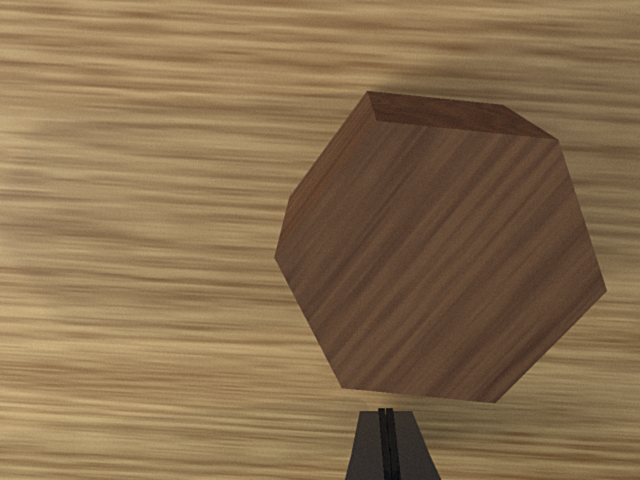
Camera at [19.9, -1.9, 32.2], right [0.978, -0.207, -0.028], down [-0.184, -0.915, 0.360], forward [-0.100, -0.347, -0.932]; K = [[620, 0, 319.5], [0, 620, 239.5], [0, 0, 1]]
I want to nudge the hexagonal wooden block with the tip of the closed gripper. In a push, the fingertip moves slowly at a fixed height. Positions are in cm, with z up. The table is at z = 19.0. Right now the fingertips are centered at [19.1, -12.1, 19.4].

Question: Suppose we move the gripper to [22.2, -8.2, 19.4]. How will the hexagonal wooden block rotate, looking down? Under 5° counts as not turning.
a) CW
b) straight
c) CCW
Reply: c

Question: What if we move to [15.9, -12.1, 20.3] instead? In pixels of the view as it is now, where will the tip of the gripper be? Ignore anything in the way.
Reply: [258, 477]
